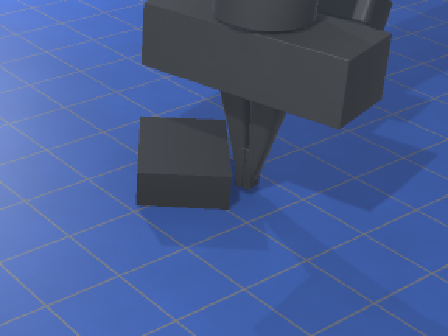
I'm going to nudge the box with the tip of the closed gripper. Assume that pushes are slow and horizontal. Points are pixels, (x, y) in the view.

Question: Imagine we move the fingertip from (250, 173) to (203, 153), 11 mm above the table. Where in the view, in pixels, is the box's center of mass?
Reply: (182, 160)

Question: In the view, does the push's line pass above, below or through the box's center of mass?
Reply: Above it

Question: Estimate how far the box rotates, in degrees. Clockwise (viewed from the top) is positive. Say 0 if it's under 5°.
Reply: -27
